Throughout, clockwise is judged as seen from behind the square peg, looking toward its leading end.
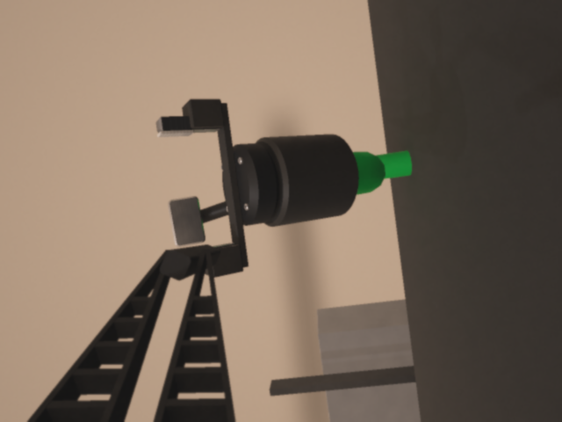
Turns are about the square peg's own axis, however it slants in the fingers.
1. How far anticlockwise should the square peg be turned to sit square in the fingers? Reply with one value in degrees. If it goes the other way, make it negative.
24

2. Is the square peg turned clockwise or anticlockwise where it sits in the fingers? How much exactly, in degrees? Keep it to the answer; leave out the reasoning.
24° clockwise
